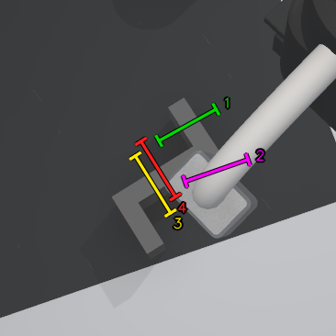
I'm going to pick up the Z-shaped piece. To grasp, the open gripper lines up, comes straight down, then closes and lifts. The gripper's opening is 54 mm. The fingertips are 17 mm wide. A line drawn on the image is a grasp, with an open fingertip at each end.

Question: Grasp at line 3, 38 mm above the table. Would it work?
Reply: No
